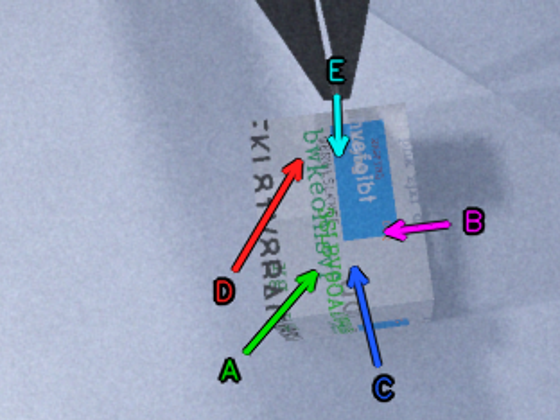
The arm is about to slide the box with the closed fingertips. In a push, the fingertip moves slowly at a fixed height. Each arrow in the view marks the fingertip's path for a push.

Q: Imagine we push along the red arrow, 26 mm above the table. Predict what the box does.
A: It slides, and turns clockwise by about 25° (seen from above).
